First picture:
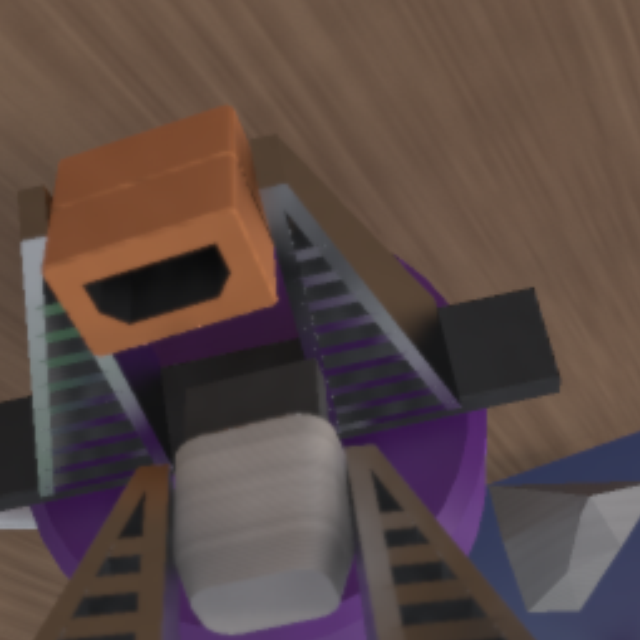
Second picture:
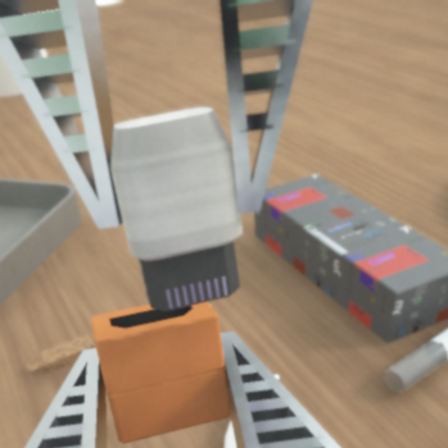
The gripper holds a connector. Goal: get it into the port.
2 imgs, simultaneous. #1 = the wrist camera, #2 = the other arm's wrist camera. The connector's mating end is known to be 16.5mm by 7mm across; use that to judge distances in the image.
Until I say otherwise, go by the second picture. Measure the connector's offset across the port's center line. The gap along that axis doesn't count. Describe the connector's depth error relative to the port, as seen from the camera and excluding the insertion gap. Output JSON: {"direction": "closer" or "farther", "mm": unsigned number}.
{"direction": "closer", "mm": 12.7}

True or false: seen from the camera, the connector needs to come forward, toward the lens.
False

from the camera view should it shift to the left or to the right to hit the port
to the left

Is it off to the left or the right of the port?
right

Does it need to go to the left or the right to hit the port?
left

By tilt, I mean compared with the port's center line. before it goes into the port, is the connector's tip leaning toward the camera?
no

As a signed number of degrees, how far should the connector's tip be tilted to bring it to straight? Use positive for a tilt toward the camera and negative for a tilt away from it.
+3.6°

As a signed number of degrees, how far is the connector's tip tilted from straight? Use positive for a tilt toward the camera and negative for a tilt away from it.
-3.6°
